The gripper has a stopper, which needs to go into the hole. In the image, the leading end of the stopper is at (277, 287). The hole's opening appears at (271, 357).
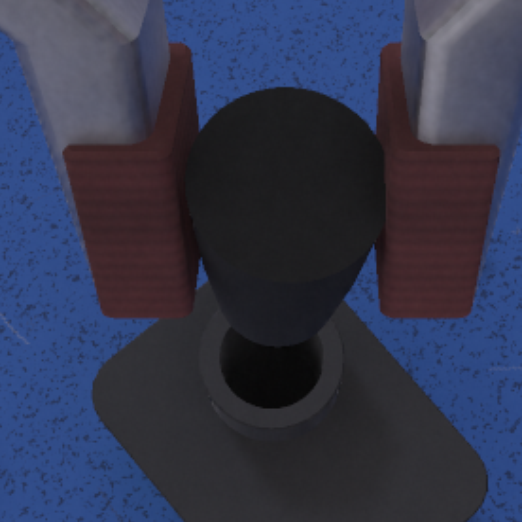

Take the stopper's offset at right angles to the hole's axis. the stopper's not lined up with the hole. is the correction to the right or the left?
to the left

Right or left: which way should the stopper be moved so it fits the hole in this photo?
left

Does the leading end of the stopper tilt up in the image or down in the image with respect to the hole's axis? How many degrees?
0°

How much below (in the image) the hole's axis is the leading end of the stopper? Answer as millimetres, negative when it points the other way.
+1.2

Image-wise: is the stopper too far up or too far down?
Too far down

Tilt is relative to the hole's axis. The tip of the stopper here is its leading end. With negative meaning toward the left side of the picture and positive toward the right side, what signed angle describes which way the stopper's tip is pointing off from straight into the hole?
-3°

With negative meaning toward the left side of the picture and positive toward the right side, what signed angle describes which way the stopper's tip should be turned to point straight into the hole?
+3°

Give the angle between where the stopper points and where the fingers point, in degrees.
32°

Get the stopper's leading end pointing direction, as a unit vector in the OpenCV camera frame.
[-0.08, 0.15, 0.99]

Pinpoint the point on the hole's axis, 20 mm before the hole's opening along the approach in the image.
(269, 325)

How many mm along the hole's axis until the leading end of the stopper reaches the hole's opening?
Unclear when looking along the axis: roughly 32 to 47 mm. A look from the side would settle it.

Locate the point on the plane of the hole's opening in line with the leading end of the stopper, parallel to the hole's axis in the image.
(280, 364)

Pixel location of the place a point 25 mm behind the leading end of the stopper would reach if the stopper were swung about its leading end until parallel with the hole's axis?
(274, 204)
